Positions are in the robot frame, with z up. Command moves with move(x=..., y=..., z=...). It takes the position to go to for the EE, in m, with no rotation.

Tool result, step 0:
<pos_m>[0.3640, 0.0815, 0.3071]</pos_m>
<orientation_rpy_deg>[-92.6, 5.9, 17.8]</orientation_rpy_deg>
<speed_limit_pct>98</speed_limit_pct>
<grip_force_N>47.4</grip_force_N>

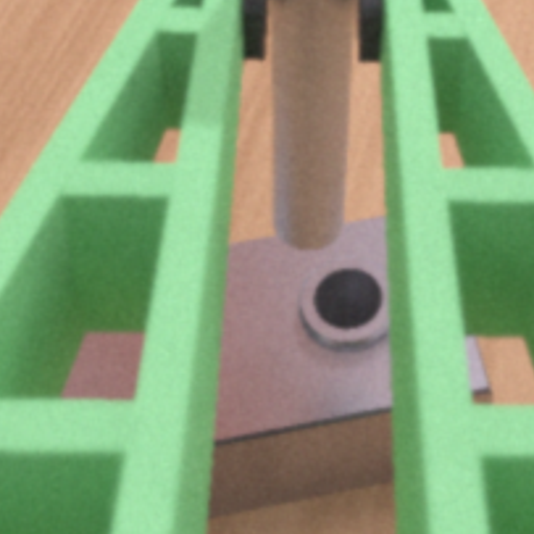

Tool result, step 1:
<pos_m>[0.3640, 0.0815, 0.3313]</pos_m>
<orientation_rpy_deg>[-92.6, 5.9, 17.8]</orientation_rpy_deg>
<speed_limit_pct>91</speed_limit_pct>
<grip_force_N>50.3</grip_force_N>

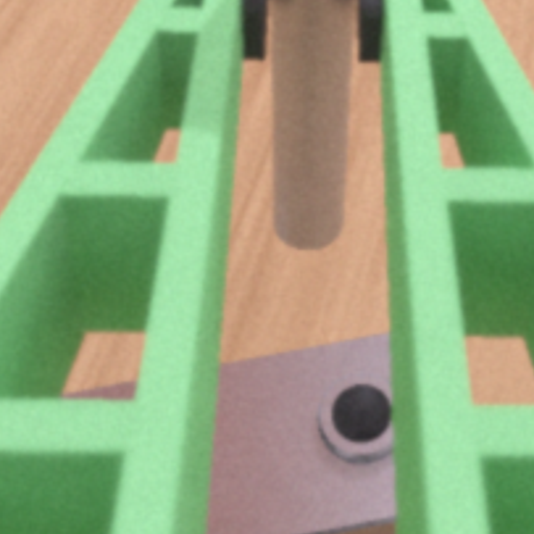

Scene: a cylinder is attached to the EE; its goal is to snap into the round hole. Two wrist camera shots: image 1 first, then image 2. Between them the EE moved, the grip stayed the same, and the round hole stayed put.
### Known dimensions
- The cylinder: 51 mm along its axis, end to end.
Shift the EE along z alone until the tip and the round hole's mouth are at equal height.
move(x=0.3640, y=0.0815, z=0.2896)
